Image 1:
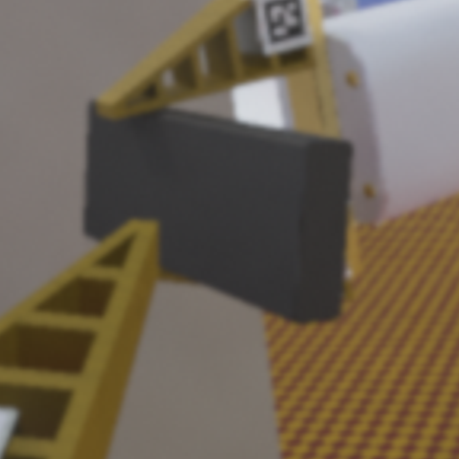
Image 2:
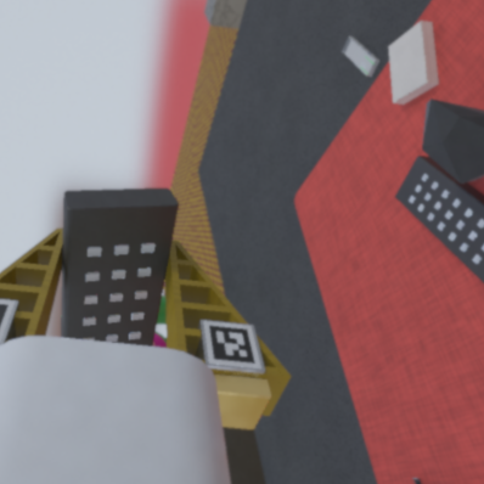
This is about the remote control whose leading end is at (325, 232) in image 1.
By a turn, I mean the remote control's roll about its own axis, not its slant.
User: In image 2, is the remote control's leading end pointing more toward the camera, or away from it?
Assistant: away
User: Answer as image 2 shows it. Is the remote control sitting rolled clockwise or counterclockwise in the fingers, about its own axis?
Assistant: counterclockwise
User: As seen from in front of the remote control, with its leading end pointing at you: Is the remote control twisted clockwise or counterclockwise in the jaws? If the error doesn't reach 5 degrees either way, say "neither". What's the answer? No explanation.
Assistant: clockwise
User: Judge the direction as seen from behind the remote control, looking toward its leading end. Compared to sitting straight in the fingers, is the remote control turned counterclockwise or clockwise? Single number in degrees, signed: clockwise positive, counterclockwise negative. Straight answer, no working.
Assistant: -16
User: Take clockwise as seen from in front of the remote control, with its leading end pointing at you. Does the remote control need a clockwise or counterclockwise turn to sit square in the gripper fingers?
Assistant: counterclockwise
